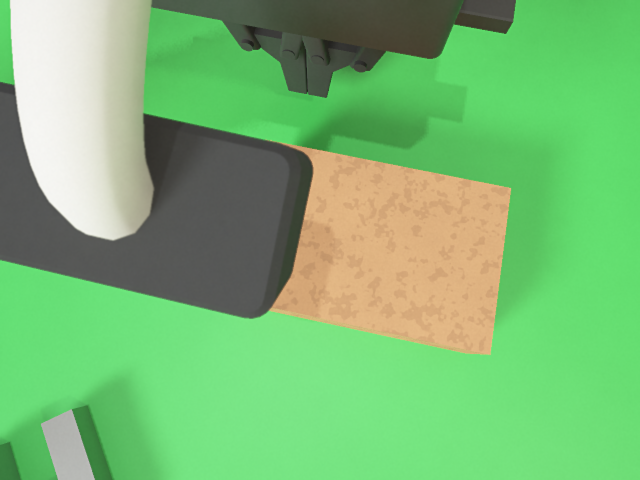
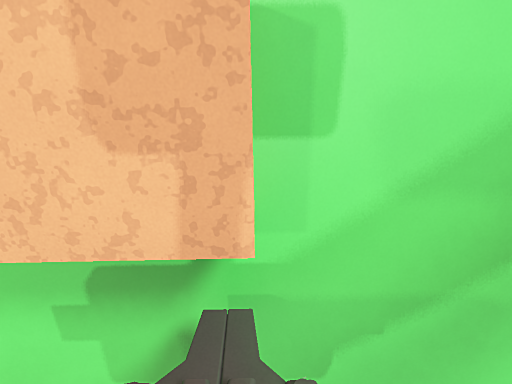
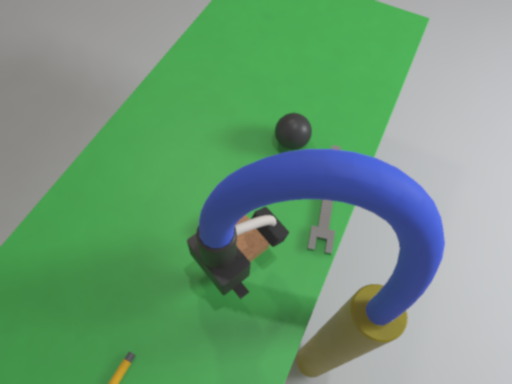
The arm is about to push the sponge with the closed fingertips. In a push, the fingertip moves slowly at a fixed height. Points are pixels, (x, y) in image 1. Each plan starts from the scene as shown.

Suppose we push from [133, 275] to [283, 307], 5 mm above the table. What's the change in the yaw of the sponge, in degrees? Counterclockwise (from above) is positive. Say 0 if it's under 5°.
18

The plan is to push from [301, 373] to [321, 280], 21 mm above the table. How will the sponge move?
It slides, and turns clockwise by about 5° (seen from above).

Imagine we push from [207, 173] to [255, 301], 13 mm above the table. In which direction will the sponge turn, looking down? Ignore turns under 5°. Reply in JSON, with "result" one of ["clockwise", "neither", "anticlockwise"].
{"result": "anticlockwise"}

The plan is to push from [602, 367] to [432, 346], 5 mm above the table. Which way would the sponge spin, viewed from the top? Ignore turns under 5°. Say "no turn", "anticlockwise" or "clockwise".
clockwise

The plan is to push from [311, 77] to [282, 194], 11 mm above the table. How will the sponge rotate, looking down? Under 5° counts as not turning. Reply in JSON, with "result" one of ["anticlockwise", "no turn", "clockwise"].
{"result": "anticlockwise"}

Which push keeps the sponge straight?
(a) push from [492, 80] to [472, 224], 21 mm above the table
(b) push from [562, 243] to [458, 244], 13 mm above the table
(b)
